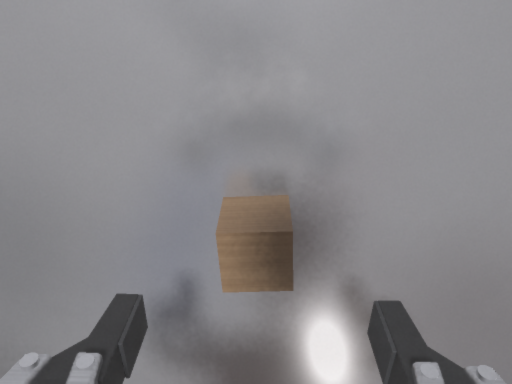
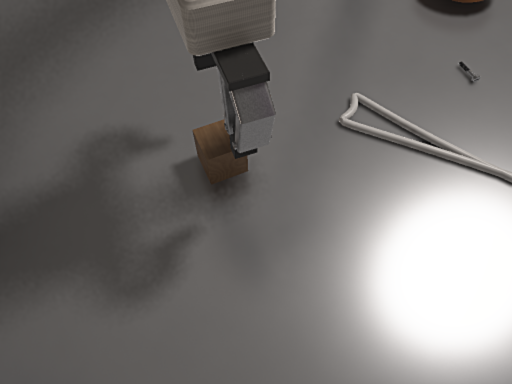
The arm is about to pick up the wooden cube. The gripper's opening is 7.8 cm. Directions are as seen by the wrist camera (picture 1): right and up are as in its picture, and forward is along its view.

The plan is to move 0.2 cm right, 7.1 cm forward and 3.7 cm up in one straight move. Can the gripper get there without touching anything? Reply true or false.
false

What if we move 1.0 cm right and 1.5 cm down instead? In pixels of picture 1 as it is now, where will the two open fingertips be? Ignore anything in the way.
(173, 352) and (398, 358)

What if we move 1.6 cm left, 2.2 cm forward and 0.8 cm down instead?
(121, 314) and (313, 319)

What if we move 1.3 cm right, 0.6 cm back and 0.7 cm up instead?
(179, 296) and (416, 302)

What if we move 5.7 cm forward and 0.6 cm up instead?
(179, 261) and (334, 265)
